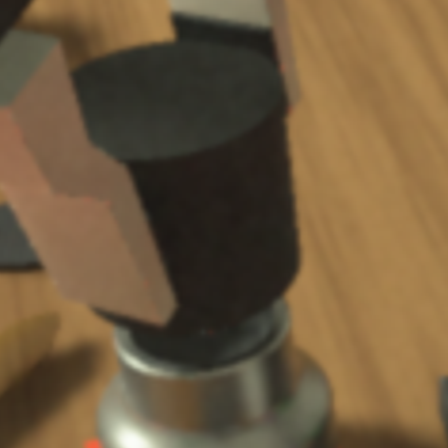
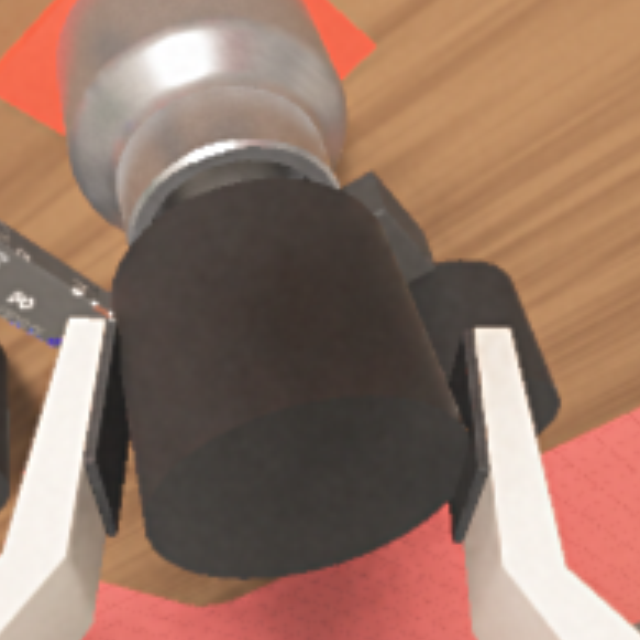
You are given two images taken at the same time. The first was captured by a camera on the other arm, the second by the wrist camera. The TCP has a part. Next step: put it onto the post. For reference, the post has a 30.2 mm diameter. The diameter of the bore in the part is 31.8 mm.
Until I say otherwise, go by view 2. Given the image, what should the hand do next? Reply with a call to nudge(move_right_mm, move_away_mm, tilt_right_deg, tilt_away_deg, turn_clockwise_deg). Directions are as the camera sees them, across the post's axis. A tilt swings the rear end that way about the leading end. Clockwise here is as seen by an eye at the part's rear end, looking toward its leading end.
nudge(0.3, 0.4, 1, 0, 0)
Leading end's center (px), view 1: [190, 268]
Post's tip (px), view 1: [201, 319]
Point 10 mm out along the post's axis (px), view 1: [194, 270]
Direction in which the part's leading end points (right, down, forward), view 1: [0.08, 0.79, 0.61]
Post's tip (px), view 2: [238, 231]
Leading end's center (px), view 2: [253, 286]
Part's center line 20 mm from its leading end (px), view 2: [287, 411]
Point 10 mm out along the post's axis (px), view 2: [254, 284]
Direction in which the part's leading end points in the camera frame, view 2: [-0.23, -0.77, 0.60]
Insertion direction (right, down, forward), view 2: [-0.24, -0.76, 0.60]
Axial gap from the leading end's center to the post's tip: 10.6 mm
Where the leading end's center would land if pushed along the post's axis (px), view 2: [236, 230]
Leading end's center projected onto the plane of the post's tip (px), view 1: [198, 319]
